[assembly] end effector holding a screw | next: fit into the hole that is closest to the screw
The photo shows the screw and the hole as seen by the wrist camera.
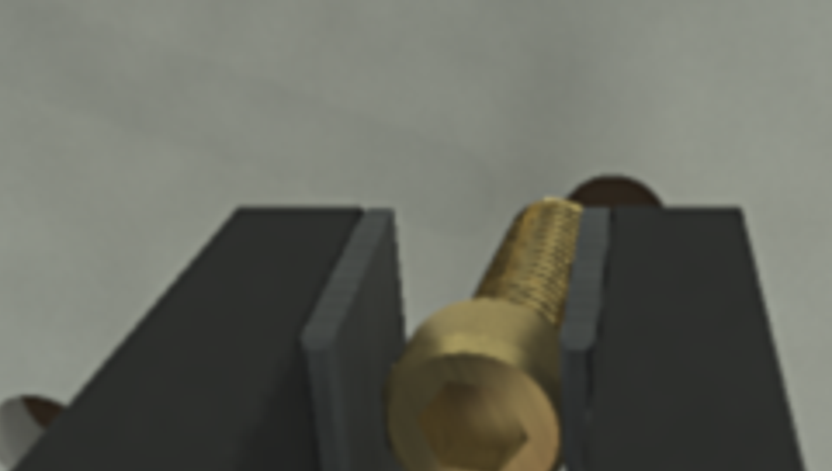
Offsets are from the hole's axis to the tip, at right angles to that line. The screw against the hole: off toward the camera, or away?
away
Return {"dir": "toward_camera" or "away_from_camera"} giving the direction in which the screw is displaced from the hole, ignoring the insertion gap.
{"dir": "away_from_camera"}
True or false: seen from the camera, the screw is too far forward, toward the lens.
False
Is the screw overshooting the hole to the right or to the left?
left
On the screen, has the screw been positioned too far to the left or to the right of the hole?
It has been positioned too far to the left.
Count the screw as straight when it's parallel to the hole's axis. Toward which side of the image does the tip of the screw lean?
Right
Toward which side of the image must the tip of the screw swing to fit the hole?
Left
